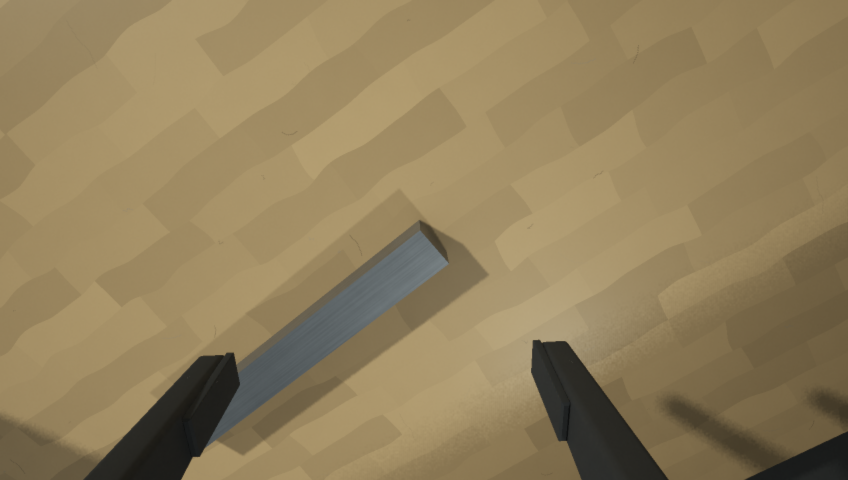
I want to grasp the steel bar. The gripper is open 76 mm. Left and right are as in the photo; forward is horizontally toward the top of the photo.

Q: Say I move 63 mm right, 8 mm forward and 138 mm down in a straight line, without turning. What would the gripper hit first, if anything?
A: Nothing
